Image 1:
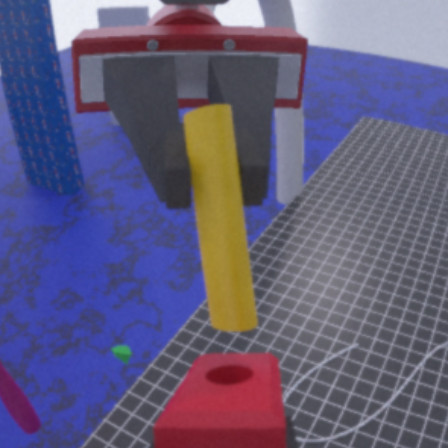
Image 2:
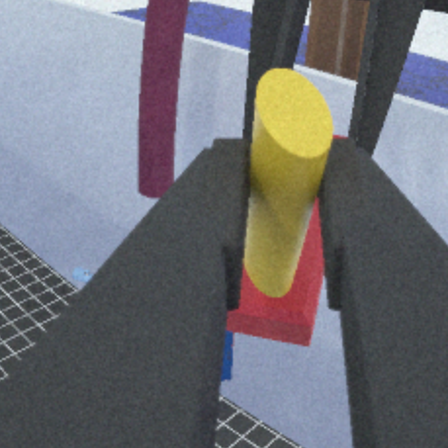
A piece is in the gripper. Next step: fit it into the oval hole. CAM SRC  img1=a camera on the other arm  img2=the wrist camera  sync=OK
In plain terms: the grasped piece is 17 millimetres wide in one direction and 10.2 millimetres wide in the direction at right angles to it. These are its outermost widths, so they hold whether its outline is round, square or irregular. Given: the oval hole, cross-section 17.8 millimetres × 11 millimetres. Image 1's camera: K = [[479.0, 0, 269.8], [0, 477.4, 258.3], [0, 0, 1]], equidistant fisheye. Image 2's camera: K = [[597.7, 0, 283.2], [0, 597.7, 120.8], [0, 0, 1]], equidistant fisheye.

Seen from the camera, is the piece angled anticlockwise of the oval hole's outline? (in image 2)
Yes
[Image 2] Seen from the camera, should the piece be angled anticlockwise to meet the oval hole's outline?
No
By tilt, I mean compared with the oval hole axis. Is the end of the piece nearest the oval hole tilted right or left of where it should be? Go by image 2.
left
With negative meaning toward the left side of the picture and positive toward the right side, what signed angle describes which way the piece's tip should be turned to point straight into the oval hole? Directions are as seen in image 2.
+8°
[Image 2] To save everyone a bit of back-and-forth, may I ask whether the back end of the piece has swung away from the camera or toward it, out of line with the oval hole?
Away
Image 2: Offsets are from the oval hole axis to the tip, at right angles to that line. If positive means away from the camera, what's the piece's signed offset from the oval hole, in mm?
-13.5 mm
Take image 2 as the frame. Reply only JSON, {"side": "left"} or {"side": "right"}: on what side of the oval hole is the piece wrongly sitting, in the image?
{"side": "left"}
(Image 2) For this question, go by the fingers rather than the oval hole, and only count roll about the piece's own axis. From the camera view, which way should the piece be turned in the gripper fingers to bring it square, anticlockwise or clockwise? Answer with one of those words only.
clockwise
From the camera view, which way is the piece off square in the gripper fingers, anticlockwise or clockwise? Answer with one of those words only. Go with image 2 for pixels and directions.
anticlockwise
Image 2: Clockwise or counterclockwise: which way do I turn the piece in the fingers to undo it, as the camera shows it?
clockwise
